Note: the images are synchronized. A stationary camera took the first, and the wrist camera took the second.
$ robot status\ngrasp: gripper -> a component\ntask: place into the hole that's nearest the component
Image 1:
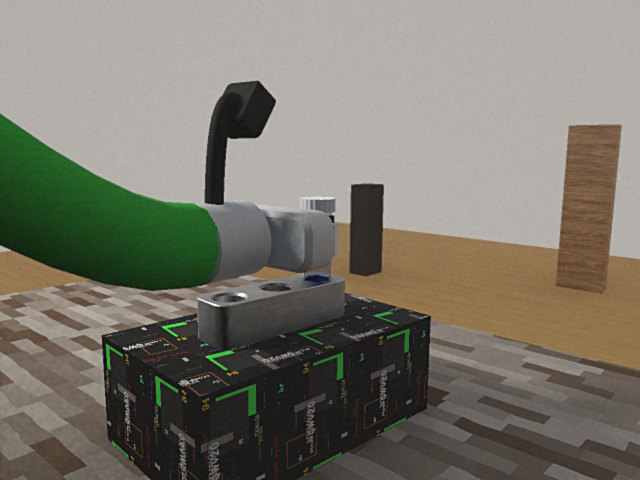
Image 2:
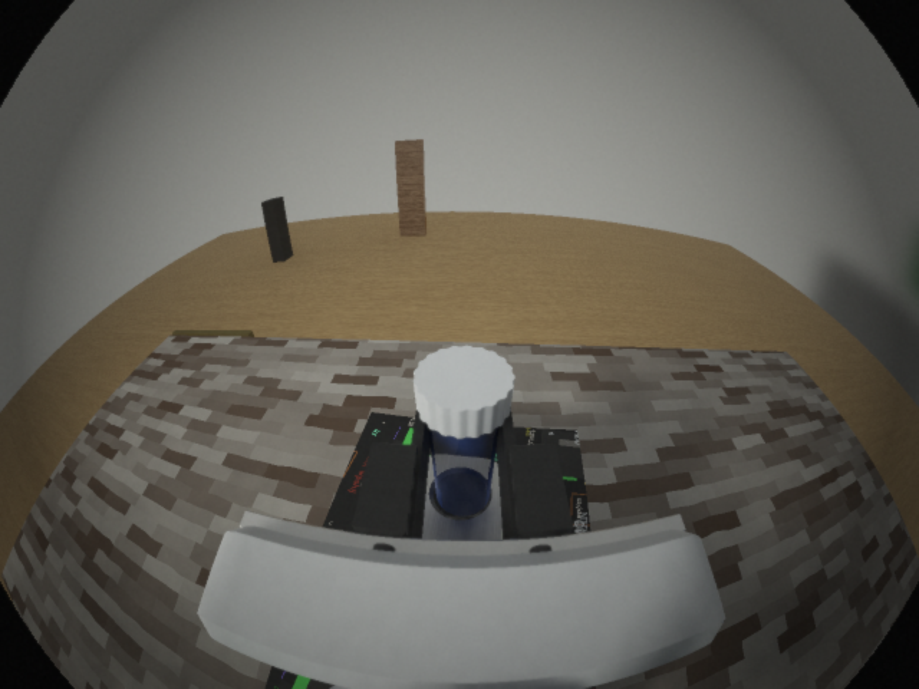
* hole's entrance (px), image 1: [316, 278]
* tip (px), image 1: [317, 278]
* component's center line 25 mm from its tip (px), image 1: [317, 251]
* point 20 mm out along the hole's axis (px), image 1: [317, 256]
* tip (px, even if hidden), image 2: [463, 493]
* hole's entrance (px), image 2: [460, 492]
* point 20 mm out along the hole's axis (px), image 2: [460, 469]
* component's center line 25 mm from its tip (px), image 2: [463, 464]
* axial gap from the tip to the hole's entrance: 0.0 cm
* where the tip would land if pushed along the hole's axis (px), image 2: [463, 493]
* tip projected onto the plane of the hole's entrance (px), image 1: [317, 278]
